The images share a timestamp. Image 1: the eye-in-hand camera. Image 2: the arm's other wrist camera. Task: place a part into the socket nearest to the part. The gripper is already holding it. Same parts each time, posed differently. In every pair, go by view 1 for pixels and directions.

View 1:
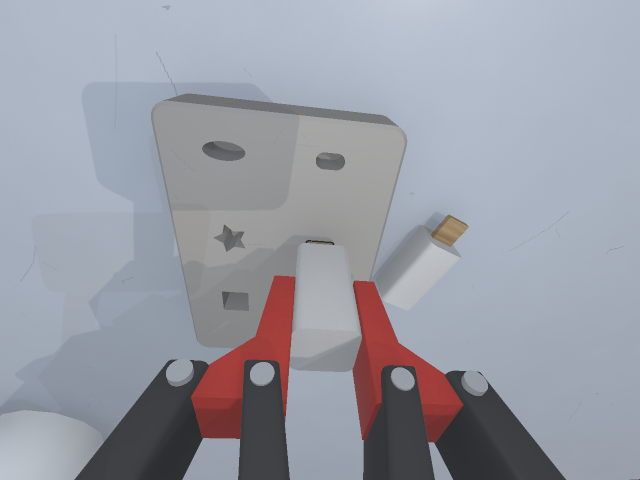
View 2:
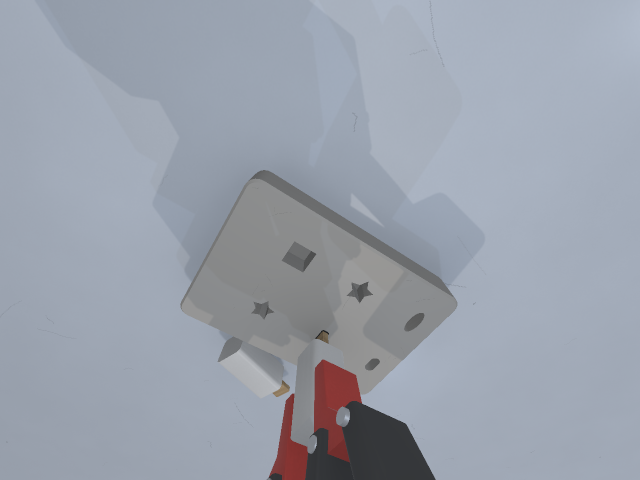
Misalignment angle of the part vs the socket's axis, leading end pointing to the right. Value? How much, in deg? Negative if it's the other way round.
0
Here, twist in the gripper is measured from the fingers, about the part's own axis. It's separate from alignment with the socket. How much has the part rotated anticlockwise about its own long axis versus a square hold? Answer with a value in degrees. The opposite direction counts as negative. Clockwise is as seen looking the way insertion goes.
0
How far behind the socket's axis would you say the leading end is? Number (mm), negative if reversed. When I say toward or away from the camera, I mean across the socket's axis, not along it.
0

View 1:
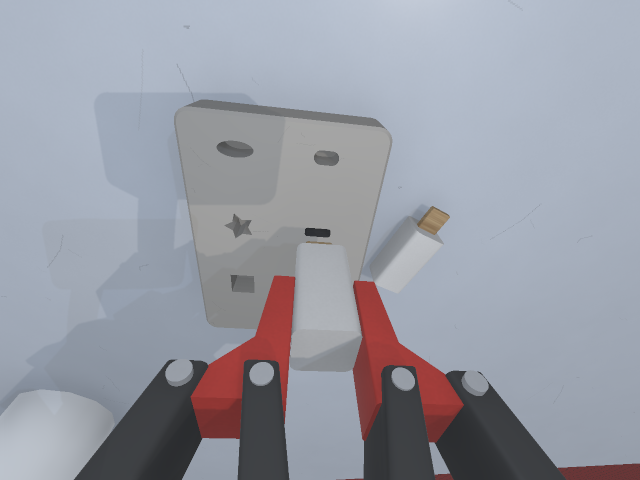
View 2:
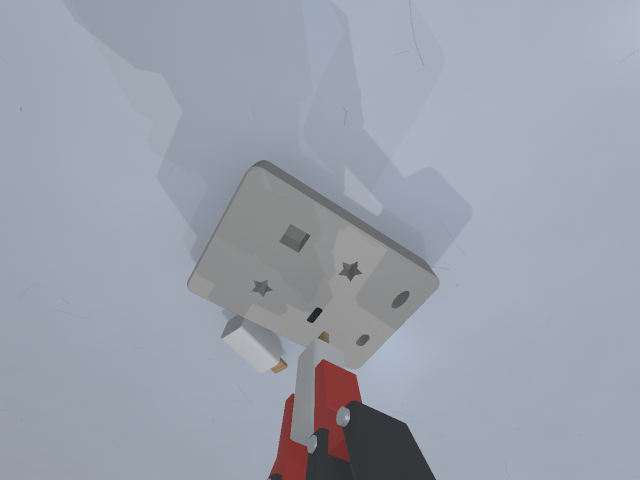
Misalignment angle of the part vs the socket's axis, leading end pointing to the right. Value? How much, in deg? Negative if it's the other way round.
-1
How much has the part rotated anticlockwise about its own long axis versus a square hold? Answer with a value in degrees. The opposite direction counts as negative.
0
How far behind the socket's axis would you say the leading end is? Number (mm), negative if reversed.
-4

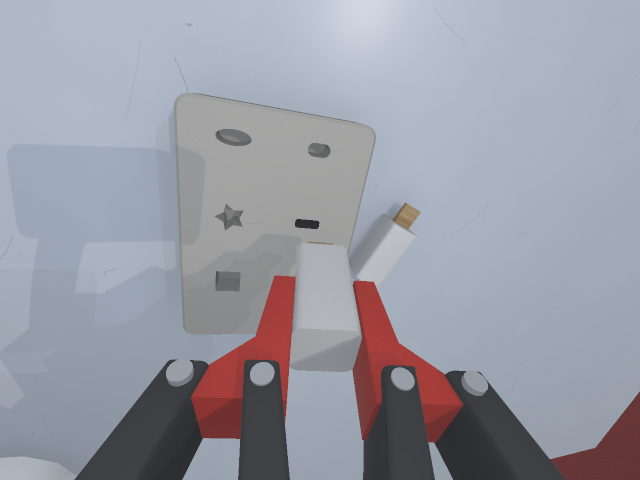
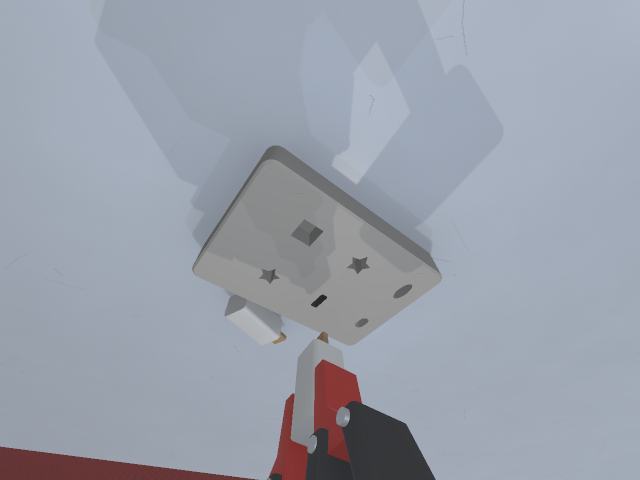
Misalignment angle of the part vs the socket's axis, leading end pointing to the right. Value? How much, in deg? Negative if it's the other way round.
11
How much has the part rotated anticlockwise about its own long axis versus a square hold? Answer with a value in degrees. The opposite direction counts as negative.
0
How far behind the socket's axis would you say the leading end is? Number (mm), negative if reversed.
0
